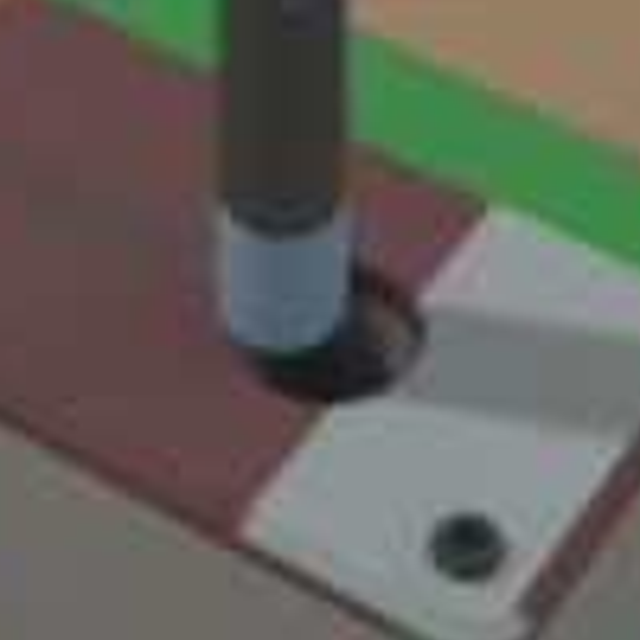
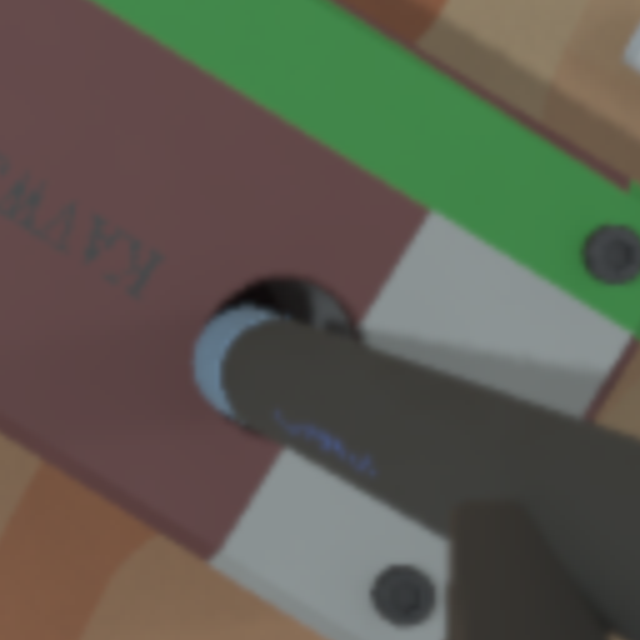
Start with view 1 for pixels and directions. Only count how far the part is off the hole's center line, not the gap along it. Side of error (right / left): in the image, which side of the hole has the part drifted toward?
Left
